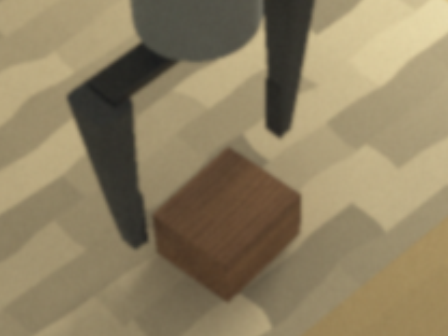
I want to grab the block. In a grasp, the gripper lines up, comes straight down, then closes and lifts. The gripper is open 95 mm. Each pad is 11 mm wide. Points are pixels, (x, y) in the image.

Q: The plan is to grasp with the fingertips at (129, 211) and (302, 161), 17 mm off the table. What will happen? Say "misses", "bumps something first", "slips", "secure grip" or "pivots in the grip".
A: slips
